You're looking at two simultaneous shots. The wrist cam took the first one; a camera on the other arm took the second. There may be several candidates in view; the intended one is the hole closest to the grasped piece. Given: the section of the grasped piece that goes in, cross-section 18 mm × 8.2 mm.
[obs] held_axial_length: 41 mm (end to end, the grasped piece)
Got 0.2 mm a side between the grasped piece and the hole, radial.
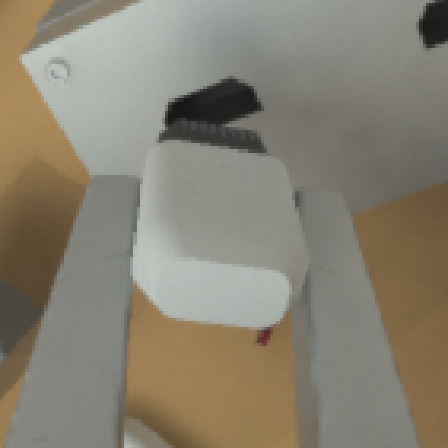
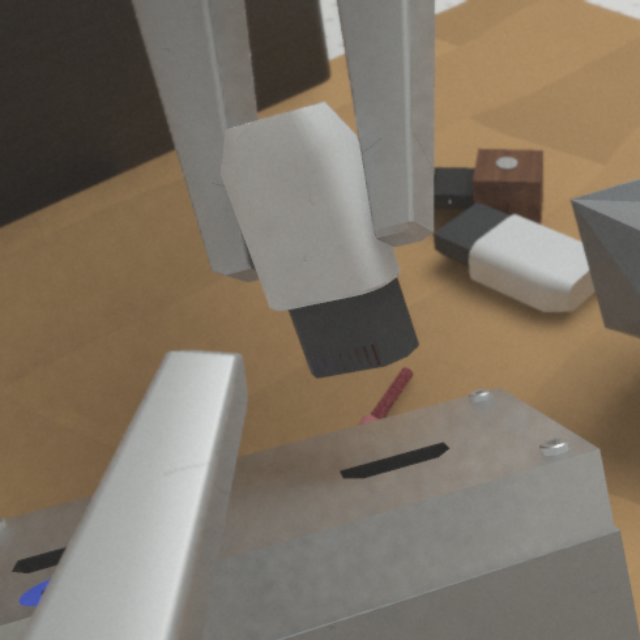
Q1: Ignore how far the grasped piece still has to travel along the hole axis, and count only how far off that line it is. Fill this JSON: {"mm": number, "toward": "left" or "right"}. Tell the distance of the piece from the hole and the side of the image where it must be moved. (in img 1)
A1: {"mm": 1, "toward": "left"}
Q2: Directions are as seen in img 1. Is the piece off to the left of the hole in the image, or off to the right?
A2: It's off to the right.
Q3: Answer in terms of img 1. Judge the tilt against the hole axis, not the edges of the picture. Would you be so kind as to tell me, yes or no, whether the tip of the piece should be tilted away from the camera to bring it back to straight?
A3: No
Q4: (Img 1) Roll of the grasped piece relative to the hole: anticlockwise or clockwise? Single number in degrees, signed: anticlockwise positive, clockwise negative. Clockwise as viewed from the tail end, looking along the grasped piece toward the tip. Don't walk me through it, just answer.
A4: -35.3
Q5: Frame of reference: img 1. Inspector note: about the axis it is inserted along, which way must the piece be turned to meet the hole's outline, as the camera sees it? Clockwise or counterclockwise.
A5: counterclockwise
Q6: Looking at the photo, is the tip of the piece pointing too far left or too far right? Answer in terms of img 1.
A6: It's pointing too far left.
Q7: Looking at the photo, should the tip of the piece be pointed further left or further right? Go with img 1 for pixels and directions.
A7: It should be pointed further right.
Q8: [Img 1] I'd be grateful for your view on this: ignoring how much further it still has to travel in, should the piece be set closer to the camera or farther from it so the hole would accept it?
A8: farther
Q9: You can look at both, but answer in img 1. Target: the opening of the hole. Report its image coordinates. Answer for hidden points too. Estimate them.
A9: (209, 108)
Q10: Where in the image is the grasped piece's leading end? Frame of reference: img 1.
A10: (212, 147)
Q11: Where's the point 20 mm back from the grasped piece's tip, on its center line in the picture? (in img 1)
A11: (216, 206)
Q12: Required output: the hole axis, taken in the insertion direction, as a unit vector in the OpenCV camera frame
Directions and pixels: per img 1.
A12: [-0.04, -0.52, 0.85]
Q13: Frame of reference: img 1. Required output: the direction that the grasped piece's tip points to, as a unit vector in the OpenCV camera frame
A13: [-0.11, -0.43, 0.89]
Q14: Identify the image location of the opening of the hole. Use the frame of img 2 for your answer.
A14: (396, 462)
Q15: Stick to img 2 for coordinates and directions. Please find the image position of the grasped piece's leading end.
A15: (361, 363)
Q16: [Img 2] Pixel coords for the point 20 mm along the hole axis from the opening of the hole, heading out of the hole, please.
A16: (369, 347)
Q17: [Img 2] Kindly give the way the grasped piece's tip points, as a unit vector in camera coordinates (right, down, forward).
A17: [0.25, 0.92, 0.30]
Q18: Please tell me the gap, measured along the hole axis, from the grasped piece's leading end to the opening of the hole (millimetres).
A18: 18
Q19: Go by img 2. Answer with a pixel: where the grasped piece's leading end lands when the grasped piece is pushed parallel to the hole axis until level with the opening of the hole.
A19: (385, 467)
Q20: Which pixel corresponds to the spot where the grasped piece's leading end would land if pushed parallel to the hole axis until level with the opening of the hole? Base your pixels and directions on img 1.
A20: (216, 98)
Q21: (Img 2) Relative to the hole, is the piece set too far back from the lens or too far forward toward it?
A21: Too far forward toward the lens, 1 mm.
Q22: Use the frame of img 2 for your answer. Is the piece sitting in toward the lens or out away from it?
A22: in
